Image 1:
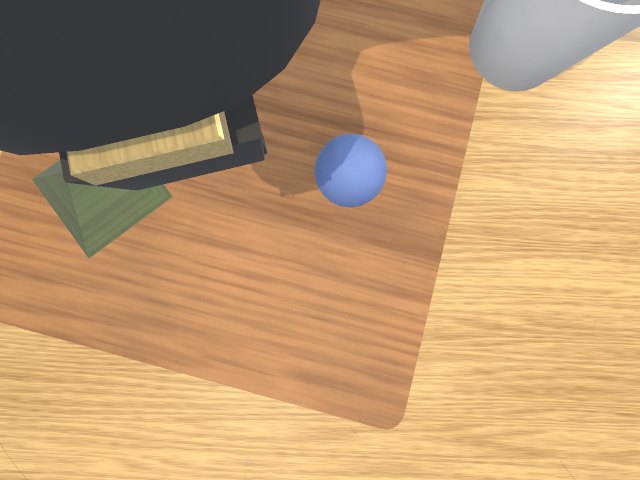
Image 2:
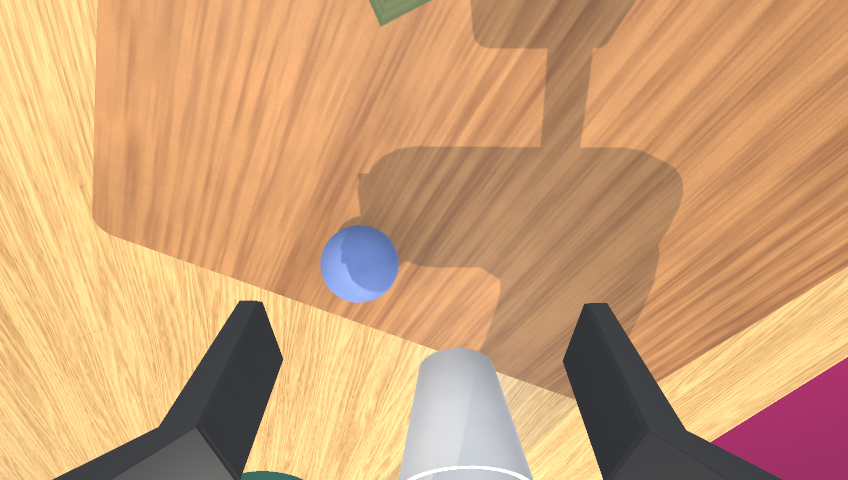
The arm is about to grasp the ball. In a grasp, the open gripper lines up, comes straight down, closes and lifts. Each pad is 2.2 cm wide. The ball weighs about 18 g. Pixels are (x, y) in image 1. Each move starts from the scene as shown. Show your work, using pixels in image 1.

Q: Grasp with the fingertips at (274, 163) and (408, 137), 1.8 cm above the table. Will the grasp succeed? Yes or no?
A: Way in: clear.
The fingers overlap it by 2.0 cm from their tips.
Width at the pads: 3.8 cm
Once gripped, the pads press on it head-on.
Weight: about 18 g
Center of mass: (350, 171), 1.1 cm horizontally from the middle of where it's gripped
The pads can hold that.
Answer: Yes

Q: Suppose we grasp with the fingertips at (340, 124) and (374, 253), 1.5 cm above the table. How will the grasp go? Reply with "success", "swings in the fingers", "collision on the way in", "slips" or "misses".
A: Way in: clear.
The fingers overlap it by 2.3 cm from their tips.
Width at the pads: 3.8 cm
Once gripped, the pads press on it head-on.
Weight: about 18 g
Center of mass: (350, 171), 0.2 cm horizontally from the middle of where it's gripped
The pads can hold that.
Answer: success

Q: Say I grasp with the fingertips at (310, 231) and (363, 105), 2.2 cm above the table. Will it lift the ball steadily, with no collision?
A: Way in: clear.
The fingers overlap it by 1.7 cm from their tips.
Width at the pads: 3.7 cm
Once gripped, the pads press on it about 10° from head-on.
Weight: about 18 g
Center of mass: (350, 171), 0.7 cm horizontally from the middle of where it's gripped
The pads can hold that.
Answer: Yes
